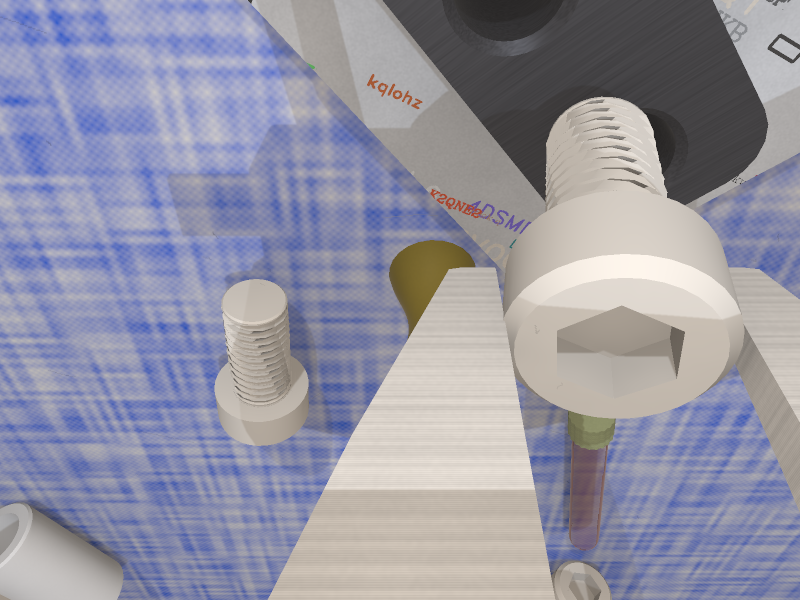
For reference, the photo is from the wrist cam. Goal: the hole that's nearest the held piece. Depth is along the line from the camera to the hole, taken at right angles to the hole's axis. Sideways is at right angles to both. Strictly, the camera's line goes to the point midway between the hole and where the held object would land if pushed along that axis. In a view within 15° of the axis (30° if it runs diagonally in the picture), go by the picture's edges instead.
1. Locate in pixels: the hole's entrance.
(627, 161)

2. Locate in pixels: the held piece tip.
(598, 142)

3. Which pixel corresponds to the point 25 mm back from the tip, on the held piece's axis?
(605, 221)

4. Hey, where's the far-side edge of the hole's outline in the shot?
(642, 195)

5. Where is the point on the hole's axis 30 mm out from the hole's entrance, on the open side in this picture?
(668, 252)

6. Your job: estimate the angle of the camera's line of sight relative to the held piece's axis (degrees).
30

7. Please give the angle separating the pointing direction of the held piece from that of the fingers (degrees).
10

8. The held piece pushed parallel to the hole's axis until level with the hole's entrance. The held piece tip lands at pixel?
(588, 116)

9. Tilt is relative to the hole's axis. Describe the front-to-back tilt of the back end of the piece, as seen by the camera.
Leaning toward the camera

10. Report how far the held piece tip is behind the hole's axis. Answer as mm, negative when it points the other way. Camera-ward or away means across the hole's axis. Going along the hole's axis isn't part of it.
-14.2

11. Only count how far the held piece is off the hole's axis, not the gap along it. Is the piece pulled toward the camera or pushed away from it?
pulled

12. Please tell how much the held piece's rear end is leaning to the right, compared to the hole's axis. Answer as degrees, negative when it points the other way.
-8

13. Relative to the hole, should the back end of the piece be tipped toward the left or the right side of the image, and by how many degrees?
Toward the right side, 8 degrees
